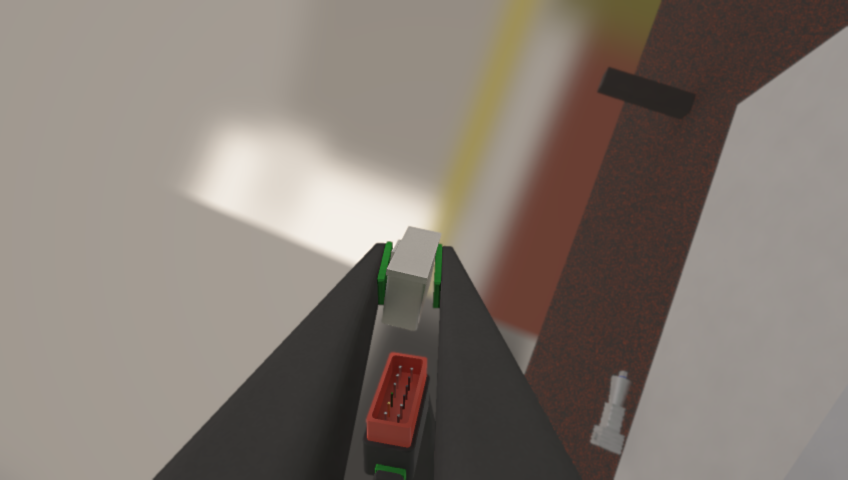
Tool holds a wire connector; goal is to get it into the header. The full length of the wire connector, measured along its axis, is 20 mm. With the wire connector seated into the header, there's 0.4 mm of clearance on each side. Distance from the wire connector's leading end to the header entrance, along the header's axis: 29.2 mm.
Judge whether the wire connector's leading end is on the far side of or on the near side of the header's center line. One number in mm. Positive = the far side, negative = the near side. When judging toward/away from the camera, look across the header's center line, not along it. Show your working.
Leading end at x=407, y=301, header at x=399, y=386
Gap along the axis ≈ 29.2 mm
Pushed straight in, it lands at x=405, y=368
Its miss has a component of 17.4 px to the far side
Scale that way ≈ 2.14 px/mm
Offset = 17.4 / 2.14 = 8.1 mm
Answer: 8.1
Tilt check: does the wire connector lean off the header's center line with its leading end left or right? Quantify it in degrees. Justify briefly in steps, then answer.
Leading end at x=407, y=301
10 mm back along its center line: x=412, y=275
If it were straight, that would be at x=408, y=274
The difference has a component of 3.8 px right
At about 3.18 px/mm, that's 3.8 / 3.18 = 1.2 mm
Its back end leans asin(1.2 / 10) = 7° that way, so its leading end points left
Answer: Left, 7°
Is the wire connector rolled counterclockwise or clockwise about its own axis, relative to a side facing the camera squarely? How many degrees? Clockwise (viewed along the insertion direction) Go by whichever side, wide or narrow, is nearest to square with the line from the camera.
Clockwise, 6°
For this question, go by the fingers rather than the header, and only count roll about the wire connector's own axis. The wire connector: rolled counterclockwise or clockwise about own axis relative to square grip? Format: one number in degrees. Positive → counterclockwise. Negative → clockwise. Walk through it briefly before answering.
Across its leading end, its midline runs from x=391, y=297 to x=424, y=305
Square in the fingers, that would run from x=391, y=298 to x=424, y=303
So it's rolled about 7° clockwise
Answer: -7
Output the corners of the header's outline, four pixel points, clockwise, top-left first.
x=392, y=354, x=423, y=359, x=407, y=424, x=370, y=418
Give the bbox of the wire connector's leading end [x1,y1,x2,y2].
[380, 275, 430, 332]
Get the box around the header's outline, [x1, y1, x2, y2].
[370, 354, 423, 424]
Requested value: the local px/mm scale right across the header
3.0
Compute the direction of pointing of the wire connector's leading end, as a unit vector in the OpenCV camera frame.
[-0.16, 0.88, 0.45]
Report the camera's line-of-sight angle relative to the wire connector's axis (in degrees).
54°
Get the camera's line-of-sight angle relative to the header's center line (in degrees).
44°
